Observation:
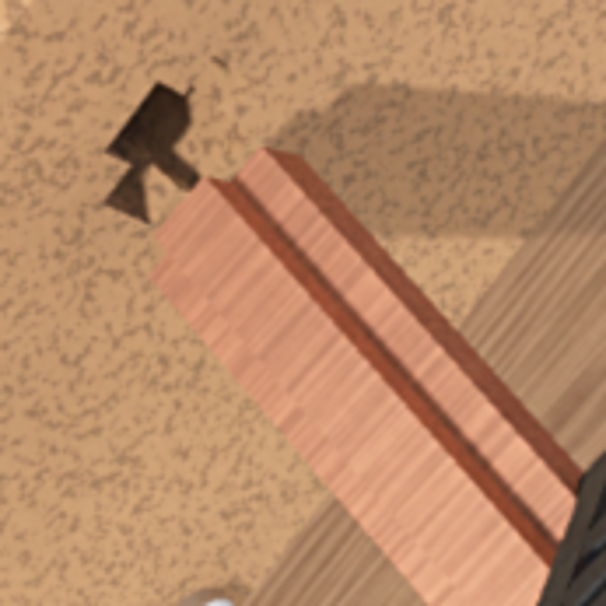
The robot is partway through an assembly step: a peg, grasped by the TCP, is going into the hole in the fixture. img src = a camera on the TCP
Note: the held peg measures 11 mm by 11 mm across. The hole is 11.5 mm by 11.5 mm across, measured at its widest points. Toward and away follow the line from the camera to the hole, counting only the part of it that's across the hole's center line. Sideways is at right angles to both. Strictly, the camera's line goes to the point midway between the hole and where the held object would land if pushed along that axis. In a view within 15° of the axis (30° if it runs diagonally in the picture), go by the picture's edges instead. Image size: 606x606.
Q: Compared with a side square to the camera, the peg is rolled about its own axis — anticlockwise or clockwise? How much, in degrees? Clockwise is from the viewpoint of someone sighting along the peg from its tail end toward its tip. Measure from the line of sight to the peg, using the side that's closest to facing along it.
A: 18° anticlockwise
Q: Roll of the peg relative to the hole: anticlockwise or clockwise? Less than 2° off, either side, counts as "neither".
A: anticlockwise
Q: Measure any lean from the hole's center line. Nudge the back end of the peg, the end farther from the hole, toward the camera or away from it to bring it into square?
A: Toward the camera
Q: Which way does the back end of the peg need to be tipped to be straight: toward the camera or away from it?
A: The back end needs to be tipped toward the camera.
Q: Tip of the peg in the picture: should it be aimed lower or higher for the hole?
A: lower
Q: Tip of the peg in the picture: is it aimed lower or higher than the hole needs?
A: higher
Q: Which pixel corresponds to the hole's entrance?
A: (181, 142)
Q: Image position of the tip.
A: (224, 215)
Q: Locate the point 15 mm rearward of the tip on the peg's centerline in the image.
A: (374, 386)
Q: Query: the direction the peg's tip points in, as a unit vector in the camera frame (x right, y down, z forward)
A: [-0.64, -0.70, 0.31]
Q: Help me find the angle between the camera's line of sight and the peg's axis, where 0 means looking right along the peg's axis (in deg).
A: 65
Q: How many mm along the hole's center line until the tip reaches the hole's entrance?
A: 5.7 mm
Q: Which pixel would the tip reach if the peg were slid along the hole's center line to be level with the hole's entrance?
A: (169, 164)
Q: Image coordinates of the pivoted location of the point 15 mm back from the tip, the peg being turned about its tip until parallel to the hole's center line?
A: (380, 357)
